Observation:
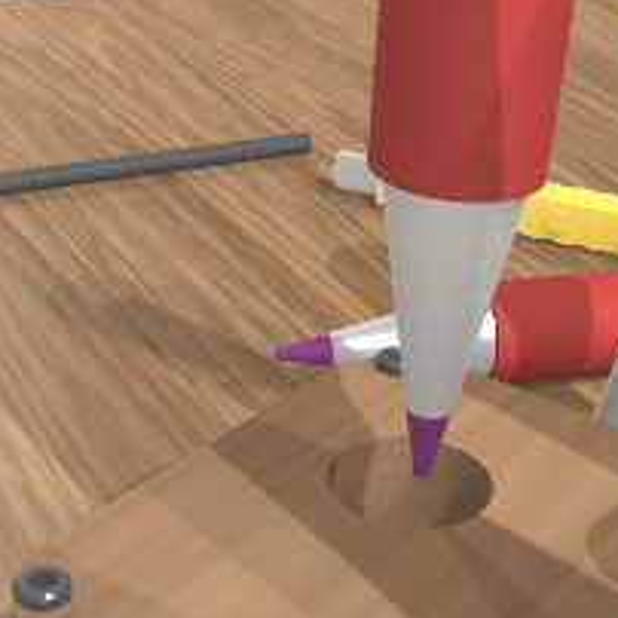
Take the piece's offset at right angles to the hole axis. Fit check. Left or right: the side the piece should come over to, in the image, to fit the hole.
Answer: Left
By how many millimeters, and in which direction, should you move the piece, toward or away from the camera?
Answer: 3.3 mm away from the camera
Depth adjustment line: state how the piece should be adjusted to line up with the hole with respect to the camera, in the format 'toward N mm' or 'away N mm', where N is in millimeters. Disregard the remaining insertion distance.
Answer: away 3.3 mm
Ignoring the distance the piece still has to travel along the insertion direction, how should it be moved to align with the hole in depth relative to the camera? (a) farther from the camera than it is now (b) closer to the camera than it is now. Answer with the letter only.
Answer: a
